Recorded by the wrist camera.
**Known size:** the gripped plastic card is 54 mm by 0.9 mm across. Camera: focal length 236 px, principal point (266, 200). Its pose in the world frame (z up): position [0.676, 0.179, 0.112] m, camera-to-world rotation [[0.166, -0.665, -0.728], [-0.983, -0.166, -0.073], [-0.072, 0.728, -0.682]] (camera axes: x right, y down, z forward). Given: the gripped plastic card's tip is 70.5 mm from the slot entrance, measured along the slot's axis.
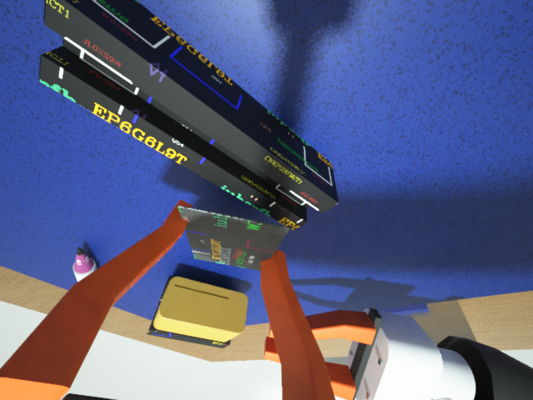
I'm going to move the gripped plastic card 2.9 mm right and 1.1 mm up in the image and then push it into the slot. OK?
No. That move goes the wrong way. Tilt the gripped plastic card's rear end 16.0 degrees right and 10.7 degrees up in the image, pivoting on its leading end. Move the gripped plastic card 2.9 mm left and 1.1 mm up in the image. Then push it straight in.

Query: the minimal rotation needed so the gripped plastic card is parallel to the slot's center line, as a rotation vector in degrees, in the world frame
[3, 12, -15]

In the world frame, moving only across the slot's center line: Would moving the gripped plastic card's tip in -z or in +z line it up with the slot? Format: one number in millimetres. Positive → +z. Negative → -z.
-0.9

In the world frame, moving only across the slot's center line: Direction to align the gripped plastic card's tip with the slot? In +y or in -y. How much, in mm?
+y, 2.9 mm

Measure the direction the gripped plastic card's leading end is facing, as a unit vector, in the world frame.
[-0.98, 0.02, -0.21]
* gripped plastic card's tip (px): (229, 264)
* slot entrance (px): (202, 291)
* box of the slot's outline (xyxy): [175, 284, 228, 299]
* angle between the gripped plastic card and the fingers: 69.0 degrees
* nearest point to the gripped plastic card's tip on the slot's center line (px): (225, 262)
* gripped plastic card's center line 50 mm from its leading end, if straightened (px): (254, 233)
